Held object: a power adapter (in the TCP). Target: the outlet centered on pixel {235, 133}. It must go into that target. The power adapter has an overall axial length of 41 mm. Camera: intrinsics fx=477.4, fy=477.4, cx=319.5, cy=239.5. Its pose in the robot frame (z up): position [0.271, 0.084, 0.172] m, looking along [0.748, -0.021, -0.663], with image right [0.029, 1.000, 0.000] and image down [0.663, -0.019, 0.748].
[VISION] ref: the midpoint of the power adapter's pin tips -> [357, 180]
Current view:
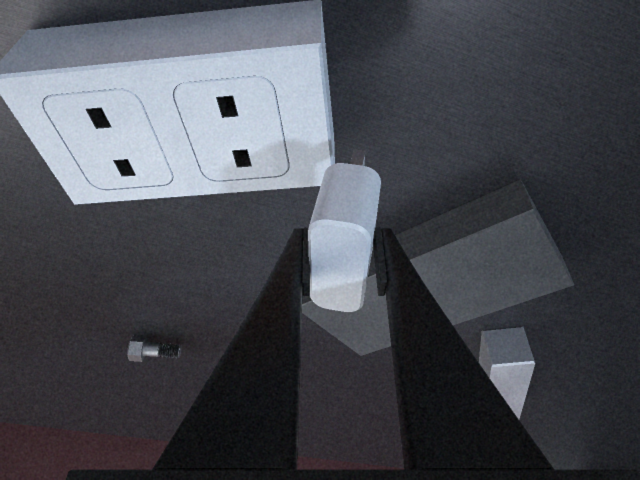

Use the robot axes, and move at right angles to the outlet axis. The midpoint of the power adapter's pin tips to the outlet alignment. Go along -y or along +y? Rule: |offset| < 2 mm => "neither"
-y
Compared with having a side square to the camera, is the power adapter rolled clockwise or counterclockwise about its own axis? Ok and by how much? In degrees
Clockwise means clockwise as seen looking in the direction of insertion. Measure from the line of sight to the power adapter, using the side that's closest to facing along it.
Counterclockwise, 6°
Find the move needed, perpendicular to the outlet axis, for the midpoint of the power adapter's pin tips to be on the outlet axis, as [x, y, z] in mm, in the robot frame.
[-12.3, -42.7, 0.0]
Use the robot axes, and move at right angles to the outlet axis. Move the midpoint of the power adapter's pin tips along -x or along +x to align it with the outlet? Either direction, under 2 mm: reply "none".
-x
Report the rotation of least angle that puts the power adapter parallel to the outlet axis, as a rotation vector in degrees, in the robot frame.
[-11, -1, 0]
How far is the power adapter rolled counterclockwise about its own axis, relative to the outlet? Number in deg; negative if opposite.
-6
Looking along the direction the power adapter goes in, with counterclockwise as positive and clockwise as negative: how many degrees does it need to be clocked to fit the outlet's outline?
6°
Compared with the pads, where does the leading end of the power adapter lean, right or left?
Right
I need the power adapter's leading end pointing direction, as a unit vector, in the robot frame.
[-0.01, 0.20, -0.98]
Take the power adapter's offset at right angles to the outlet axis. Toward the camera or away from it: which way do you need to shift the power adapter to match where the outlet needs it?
Toward
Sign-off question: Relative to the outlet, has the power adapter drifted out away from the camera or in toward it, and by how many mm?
Out away from the camera, 7.7 mm
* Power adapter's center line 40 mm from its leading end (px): [337, 270]
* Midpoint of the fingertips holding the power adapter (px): [342, 234]
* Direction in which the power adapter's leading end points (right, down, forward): [0.20, -0.74, 0.64]
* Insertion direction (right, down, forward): [0.00, -0.75, 0.66]
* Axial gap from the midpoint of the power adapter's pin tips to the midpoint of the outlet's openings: 12.3 mm
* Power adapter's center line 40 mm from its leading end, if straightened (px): [364, 270]
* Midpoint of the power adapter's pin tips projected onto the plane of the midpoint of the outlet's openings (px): [355, 158]
